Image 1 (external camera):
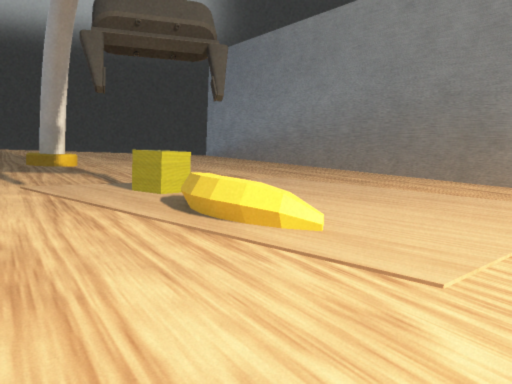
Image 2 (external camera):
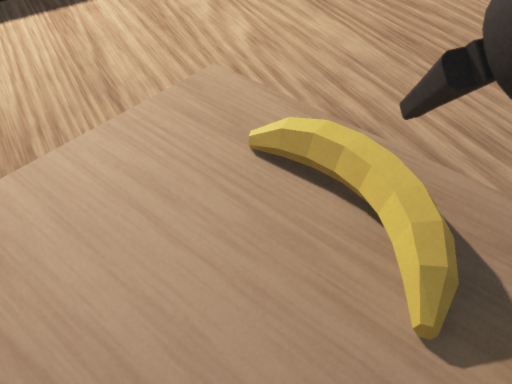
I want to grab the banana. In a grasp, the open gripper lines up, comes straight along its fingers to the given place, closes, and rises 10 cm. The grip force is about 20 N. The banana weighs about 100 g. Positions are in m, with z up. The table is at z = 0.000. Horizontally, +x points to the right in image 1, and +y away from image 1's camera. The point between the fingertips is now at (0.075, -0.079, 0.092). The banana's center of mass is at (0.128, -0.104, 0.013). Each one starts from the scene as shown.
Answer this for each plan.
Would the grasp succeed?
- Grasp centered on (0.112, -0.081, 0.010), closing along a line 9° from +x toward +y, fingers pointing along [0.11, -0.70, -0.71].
Yes
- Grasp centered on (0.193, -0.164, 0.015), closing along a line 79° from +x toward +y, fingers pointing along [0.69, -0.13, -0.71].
No
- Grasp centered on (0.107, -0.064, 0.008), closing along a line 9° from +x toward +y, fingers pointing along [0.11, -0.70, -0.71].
Yes
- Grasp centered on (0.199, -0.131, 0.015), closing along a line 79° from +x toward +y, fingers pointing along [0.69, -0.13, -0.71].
No
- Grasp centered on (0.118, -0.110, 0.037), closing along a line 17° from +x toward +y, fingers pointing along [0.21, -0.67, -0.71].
No
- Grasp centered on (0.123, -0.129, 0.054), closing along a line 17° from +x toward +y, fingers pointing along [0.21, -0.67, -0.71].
No
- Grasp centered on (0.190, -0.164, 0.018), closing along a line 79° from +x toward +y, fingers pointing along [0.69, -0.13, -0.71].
No
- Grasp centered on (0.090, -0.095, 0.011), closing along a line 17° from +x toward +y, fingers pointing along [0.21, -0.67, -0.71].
Yes
